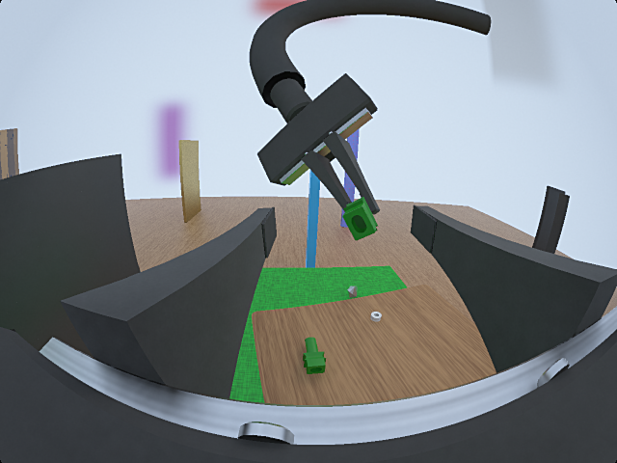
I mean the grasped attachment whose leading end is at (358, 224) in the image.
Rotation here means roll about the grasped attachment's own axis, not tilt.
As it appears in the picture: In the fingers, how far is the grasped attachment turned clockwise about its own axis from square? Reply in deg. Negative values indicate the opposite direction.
9
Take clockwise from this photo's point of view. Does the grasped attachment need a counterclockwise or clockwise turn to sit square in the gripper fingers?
counterclockwise
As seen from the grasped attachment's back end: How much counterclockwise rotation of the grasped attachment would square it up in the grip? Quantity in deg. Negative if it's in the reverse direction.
-9
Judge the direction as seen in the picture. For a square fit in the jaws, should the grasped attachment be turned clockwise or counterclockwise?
counterclockwise
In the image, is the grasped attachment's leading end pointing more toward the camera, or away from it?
toward
